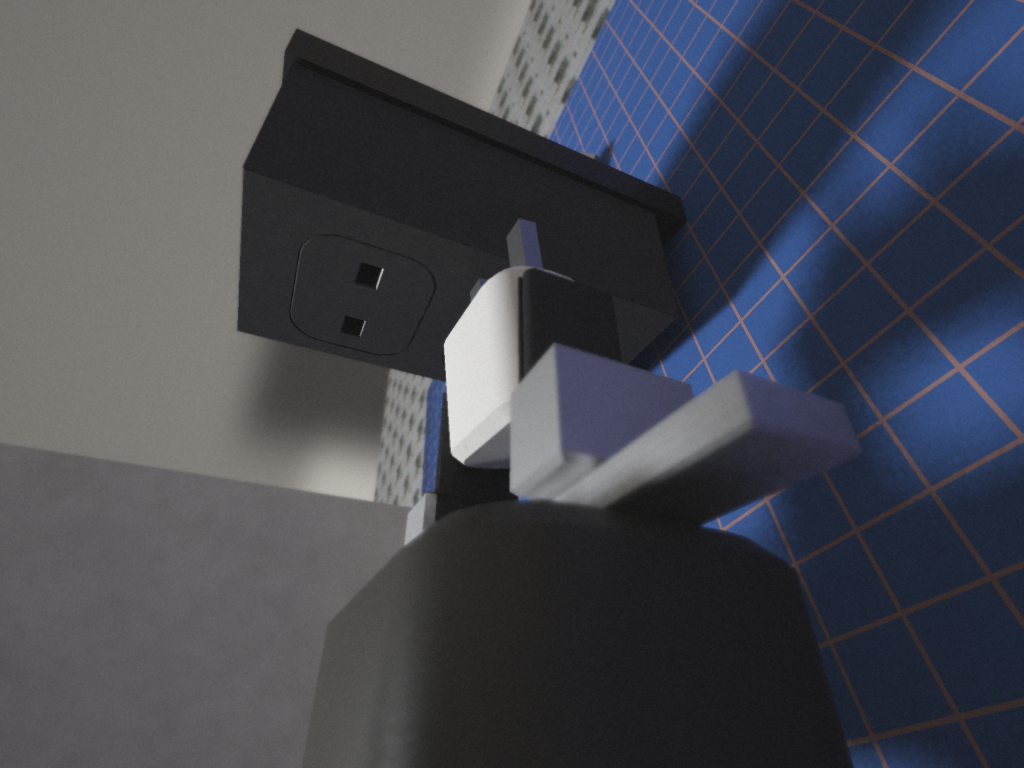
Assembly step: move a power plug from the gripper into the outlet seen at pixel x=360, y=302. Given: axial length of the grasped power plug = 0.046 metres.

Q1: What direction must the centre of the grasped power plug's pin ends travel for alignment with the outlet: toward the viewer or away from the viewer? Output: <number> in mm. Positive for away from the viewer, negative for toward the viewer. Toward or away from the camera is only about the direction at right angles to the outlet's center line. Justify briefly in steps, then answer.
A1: Tip at [499, 258], outlet at [360, 302]
Gap along the axis ≈ 5.2 mm
Pushed straight in, it lands at [499, 243]
Its miss has a component of 80.5 px toward the viewer
Scale that way ≈ 2.79 px/mm
Offset = 80.5 / 2.79 = 28.9 mm
Final answer: 28.9

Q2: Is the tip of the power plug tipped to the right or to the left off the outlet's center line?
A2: Left

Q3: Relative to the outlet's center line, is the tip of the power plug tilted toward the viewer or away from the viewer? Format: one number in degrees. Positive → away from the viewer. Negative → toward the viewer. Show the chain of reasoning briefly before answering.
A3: Tip at [499, 258]
30 mm back along its center line: [513, 372]
If it were straight, that would be at [497, 360]
The difference has a component of 12.1 px away from the viewer
At about 2.95 px/mm, that's 12.1 / 2.95 = 4.1 mm
Its rear end leans asin(4.1 / 30) = 8° that way, so its tip points toward the viewer
Final answer: -8

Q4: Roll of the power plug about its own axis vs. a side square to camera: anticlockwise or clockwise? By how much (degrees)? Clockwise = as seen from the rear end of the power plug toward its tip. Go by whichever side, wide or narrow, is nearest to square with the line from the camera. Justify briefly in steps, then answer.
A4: Across its tip, its midline runs from [491, 256] to [507, 260]
Square to the camera, that would run from [491, 259] to [508, 257]
So it's rolled about 29° clockwise
Final answer: 29° clockwise

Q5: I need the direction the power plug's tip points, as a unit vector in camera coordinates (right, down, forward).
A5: [-0.11, -0.90, 0.41]

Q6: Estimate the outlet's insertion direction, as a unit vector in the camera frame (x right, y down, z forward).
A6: [0.00, -0.83, 0.56]

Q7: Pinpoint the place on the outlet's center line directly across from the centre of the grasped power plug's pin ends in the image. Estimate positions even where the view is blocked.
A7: [357, 317]

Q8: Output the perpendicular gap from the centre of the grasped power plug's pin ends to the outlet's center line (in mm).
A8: 43.8
